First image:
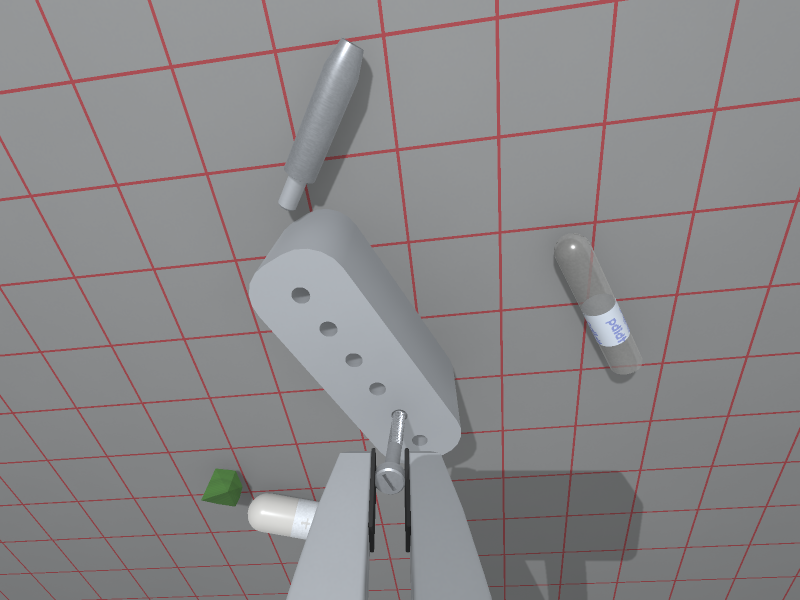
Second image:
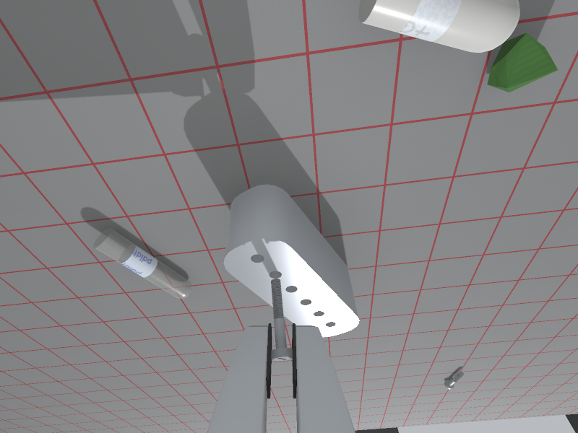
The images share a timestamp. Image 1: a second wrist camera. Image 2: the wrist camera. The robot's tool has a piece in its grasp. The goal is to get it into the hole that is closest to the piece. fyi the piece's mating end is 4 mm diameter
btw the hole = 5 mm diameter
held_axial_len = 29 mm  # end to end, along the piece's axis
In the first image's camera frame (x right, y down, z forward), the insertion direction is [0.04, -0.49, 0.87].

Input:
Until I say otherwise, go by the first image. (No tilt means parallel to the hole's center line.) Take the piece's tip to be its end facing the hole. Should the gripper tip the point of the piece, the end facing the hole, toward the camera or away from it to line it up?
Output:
Toward the camera
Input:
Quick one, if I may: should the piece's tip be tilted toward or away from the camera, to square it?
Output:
Toward
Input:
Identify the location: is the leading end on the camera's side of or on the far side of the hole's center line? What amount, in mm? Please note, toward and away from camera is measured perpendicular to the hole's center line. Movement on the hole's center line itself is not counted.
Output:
camera's side, 1.5 mm
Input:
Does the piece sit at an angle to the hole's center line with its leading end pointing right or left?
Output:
right
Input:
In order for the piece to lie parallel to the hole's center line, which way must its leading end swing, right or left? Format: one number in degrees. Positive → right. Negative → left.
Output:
-4
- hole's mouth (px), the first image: (399, 415)
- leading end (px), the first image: (399, 416)
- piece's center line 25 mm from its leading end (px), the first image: (391, 471)
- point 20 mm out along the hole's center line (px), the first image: (397, 469)
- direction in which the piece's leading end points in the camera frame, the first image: [0.09, -0.30, 0.95]
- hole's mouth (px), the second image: (275, 274)
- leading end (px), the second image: (275, 280)
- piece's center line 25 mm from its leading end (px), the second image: (281, 346)
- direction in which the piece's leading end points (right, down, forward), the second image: [-0.09, -0.82, 0.57]
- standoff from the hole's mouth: 1.7 mm
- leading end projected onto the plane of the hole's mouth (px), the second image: (275, 277)
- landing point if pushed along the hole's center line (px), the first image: (399, 412)
